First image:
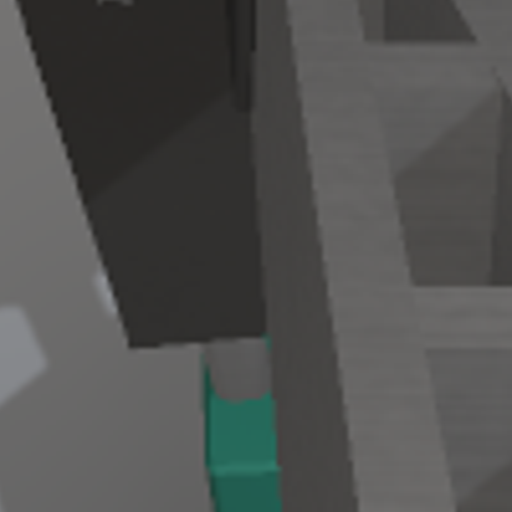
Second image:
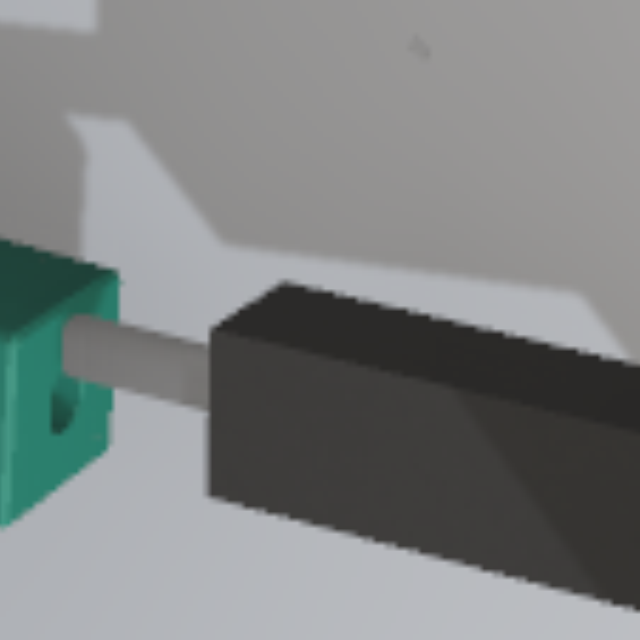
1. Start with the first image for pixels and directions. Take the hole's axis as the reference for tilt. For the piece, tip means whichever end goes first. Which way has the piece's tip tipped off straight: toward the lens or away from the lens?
Away from the lens, by 3°.
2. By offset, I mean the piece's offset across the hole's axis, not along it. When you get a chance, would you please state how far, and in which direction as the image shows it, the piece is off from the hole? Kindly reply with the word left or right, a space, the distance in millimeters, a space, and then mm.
left 4 mm
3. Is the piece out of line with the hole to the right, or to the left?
left
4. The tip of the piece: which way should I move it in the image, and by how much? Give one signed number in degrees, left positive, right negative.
4°
